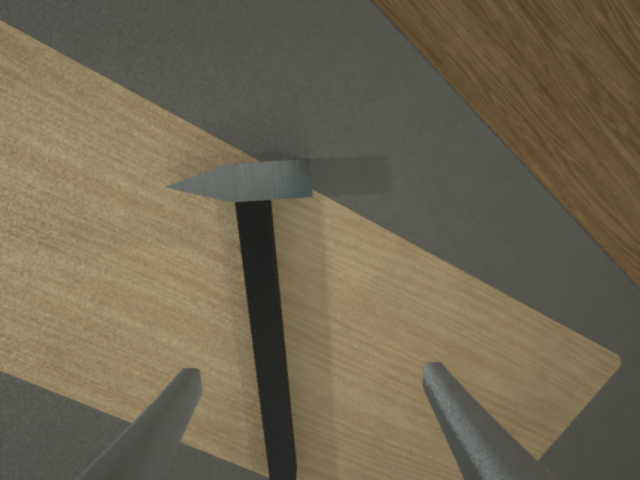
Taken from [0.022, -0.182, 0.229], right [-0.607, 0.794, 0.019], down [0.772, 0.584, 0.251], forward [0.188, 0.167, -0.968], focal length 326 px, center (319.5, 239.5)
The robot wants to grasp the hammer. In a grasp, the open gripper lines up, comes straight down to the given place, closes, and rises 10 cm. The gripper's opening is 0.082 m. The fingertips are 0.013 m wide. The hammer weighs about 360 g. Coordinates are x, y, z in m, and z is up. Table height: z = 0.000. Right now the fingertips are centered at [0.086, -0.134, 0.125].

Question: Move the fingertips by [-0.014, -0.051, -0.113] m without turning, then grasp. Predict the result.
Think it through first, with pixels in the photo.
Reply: Open fingertips: [203, 213] and [325, 211]
Their height above the table: 0.012 m
Way in: clear.
The fingers overlap it by 0.006 m from their tips.
Width at the pads: 0.020 m
Once gripped, the pads press on it head-on.
Weight: about 360 g
Center of mass: [258, 210], 0.003 m horizontally from the middle of where it's gripped
The pads can hold that.
Answer: It's held firmly, and lifts cleanly.

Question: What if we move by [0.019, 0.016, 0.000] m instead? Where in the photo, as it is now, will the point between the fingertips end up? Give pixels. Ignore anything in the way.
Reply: [317, 432]

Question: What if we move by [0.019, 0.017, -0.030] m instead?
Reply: [317, 381]
